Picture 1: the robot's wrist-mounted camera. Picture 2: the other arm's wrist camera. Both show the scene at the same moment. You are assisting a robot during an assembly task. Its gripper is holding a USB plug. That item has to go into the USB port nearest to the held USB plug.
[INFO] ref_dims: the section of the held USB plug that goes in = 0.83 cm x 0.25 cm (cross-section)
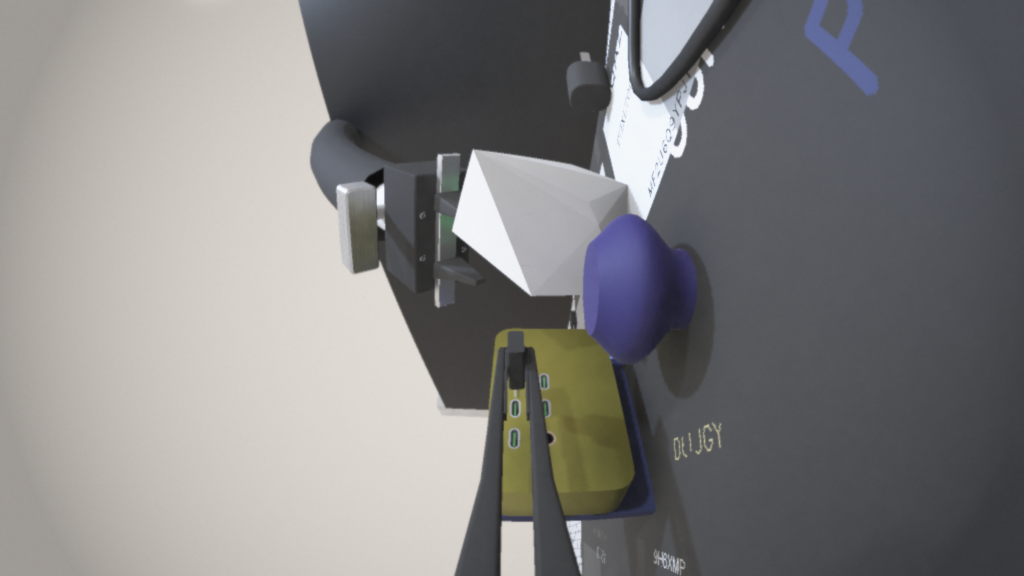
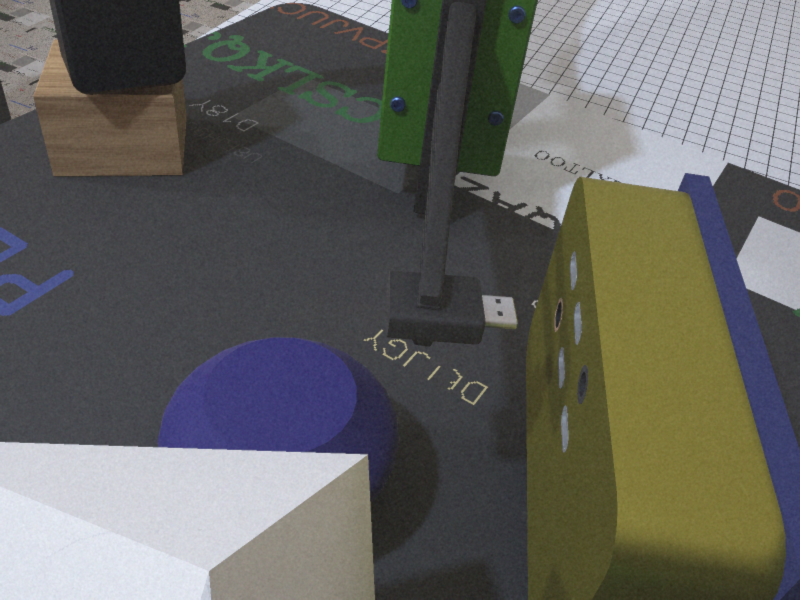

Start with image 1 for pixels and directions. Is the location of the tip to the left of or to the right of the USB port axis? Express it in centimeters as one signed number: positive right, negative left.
0.1
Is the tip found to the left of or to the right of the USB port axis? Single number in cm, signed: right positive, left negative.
0.1
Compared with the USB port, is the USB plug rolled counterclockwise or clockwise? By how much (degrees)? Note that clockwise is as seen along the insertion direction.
1.5° counterclockwise
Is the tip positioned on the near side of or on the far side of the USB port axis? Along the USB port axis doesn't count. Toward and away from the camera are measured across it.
near side
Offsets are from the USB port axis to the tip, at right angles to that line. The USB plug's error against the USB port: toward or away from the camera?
Toward
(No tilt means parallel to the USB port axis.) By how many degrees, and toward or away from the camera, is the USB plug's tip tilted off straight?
7.3 degrees, toward the camera.
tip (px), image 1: [517, 391]
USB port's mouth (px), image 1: [515, 408]
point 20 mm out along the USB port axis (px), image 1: [514, 377]
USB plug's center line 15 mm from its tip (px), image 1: [516, 363]
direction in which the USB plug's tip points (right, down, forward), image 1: [0.03, 0.90, 0.44]
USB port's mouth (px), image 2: [577, 323]
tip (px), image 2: [514, 313]
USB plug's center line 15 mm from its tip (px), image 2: [440, 307]
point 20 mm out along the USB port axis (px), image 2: [477, 307]
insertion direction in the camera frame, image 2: [0.99, 0.15, -0.02]
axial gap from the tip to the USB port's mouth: 1.2 cm
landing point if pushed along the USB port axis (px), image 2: [576, 322]
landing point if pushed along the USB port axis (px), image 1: [517, 410]
